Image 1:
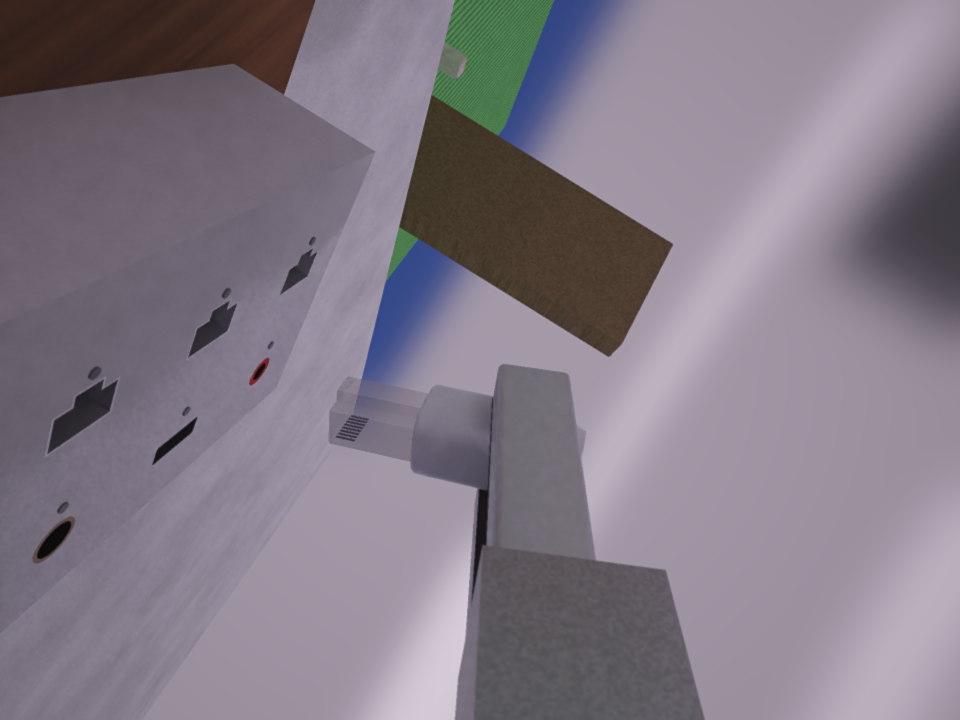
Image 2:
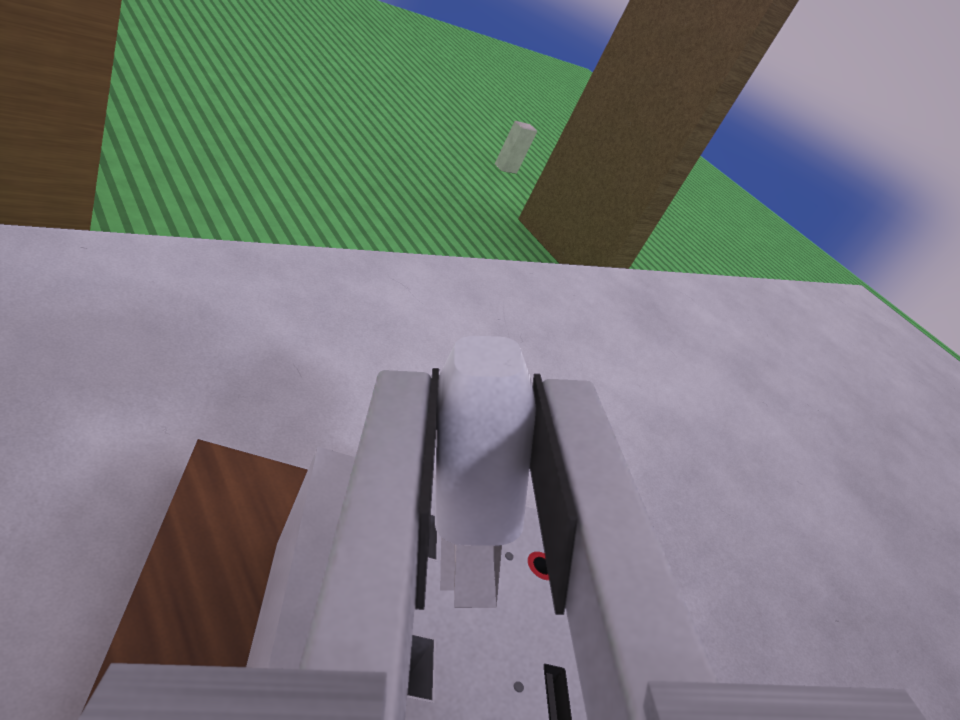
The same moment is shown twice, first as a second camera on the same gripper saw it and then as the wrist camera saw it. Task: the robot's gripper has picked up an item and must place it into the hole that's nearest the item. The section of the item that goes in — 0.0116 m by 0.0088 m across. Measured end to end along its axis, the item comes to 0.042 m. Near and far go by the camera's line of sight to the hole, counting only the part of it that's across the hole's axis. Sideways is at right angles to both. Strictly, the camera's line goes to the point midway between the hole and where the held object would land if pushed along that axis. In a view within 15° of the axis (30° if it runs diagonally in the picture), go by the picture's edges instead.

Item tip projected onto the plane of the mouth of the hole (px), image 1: (213, 329)
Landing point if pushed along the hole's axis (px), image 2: (415, 665)
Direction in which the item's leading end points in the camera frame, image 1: [-0.97, -0.20, 0.13]
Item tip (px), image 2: (474, 579)
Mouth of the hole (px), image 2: (415, 665)
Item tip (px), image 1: (341, 409)
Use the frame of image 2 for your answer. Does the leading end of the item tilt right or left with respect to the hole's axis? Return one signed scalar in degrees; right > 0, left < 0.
20
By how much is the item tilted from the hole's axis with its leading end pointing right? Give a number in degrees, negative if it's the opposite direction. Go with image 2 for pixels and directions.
20
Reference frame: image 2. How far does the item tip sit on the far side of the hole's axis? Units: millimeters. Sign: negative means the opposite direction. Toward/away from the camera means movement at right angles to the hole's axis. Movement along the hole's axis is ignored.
0
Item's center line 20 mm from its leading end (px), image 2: (480, 485)
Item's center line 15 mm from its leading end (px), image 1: (423, 427)
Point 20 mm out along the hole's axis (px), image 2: (458, 603)
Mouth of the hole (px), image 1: (213, 329)
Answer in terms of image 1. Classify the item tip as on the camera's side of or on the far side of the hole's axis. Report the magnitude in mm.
0 mm
